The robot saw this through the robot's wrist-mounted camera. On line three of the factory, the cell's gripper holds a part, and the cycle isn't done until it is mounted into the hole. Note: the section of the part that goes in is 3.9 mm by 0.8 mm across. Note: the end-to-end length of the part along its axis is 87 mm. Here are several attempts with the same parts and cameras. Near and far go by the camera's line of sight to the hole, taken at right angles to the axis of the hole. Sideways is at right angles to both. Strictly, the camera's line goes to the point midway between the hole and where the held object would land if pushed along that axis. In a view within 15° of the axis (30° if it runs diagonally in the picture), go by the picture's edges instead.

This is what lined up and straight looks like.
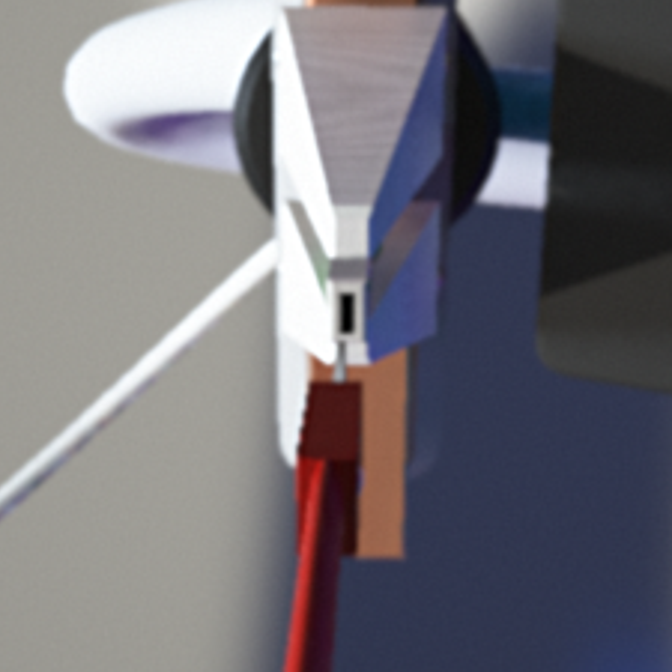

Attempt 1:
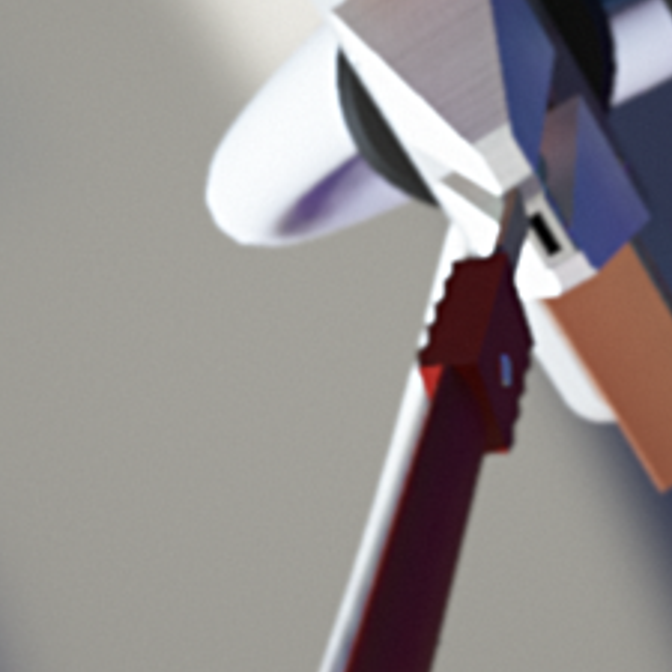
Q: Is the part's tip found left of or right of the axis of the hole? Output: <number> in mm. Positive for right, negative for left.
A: -1.0
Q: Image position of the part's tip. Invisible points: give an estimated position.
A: (520, 205)
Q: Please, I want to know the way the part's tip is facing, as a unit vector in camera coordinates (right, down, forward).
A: [0.25, -0.57, 0.78]

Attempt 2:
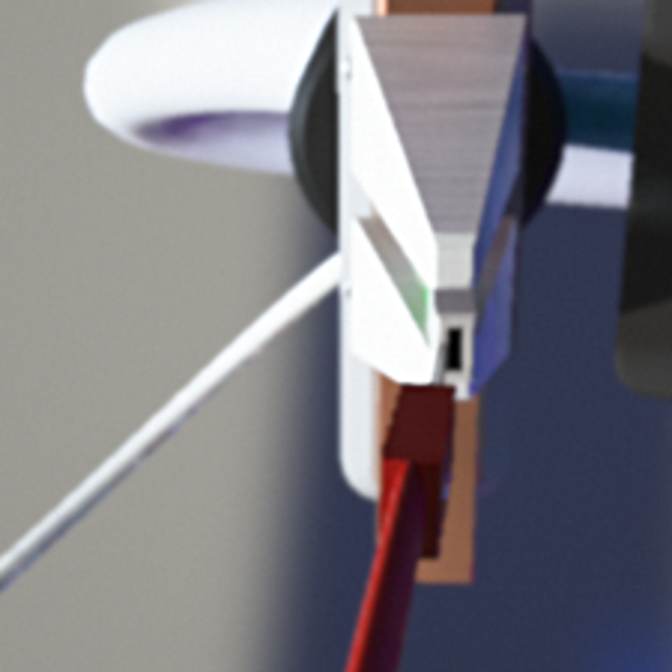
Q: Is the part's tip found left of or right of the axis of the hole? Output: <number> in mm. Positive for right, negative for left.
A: -1.3
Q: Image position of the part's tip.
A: (442, 360)
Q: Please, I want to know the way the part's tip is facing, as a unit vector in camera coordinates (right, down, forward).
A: [0.15, -0.34, 0.93]

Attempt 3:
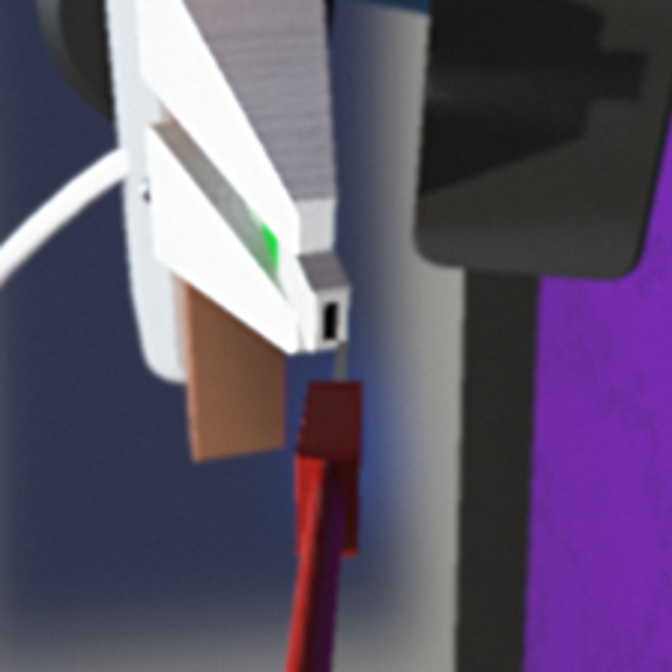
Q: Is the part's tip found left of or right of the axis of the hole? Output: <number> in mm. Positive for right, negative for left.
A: -0.4
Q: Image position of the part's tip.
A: (342, 359)
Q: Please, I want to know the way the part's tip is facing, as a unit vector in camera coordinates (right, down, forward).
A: [0.02, -0.34, 0.94]

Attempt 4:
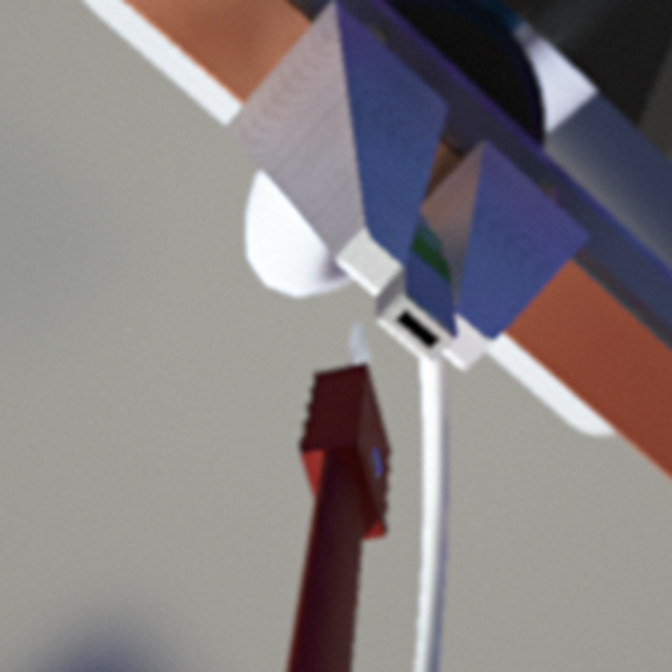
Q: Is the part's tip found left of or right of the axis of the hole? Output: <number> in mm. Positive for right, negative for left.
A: -5.3
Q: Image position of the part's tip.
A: (361, 341)
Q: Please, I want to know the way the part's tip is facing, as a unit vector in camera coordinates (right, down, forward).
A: [0.05, -0.37, 0.93]

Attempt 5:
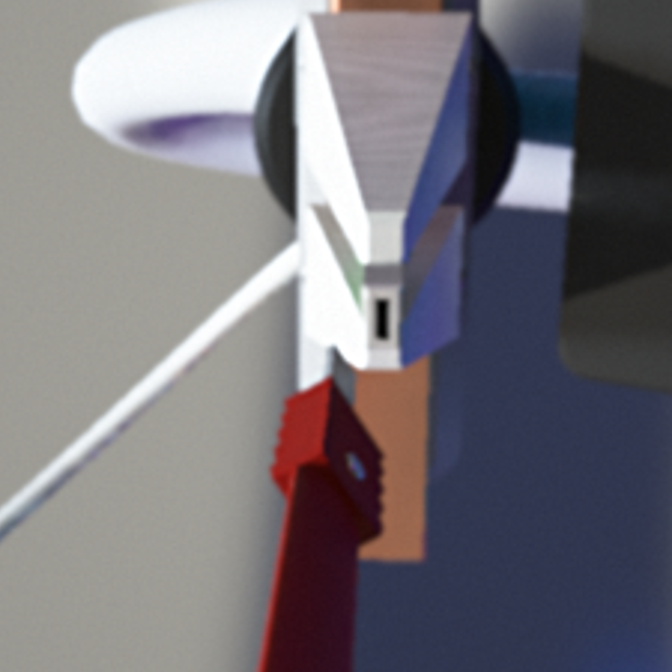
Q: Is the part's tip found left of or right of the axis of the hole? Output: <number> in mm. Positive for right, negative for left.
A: -3.7
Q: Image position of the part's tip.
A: (342, 359)
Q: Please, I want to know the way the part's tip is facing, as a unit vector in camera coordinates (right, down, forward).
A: [0.02, -0.34, 0.94]

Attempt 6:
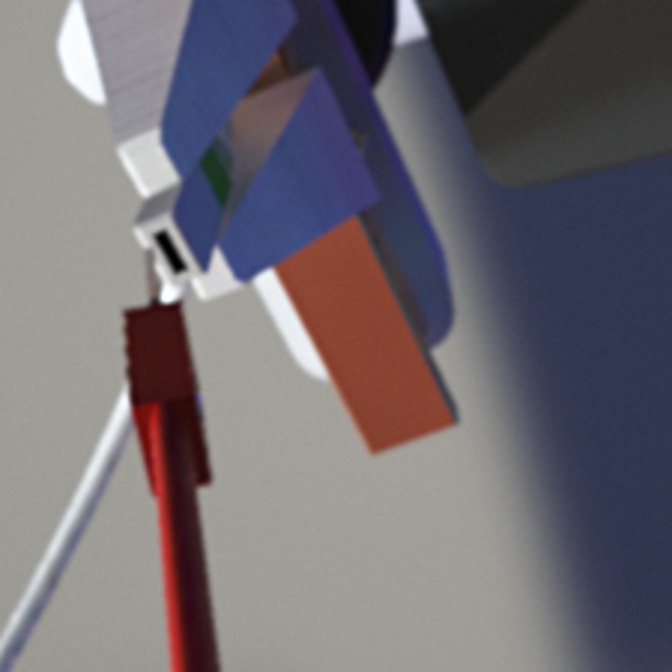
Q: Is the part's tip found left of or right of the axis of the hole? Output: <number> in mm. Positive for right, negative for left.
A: -1.1
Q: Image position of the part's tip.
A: (152, 265)
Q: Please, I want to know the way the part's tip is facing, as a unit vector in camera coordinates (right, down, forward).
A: [-0.21, -0.49, 0.85]

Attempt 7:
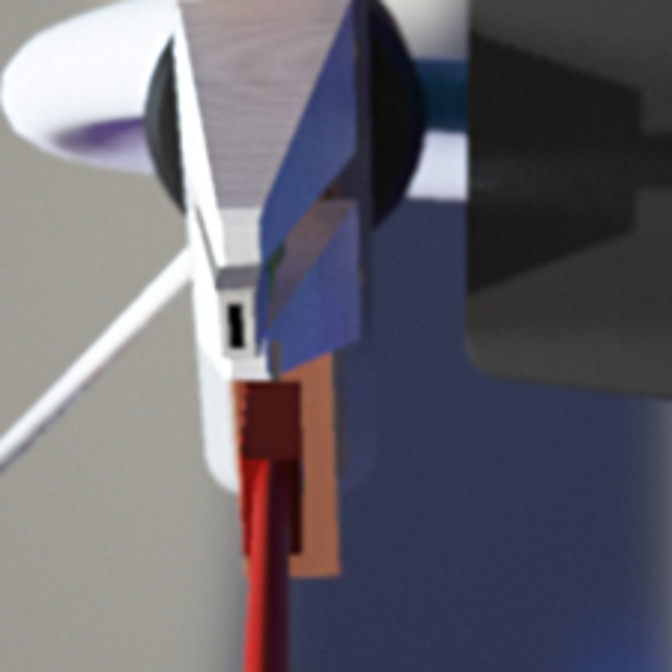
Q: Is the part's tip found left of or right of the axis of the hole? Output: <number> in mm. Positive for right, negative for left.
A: +4.2
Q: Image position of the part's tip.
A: (275, 359)
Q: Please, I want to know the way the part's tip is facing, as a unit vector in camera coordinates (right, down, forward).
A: [-0.06, -0.34, 0.94]
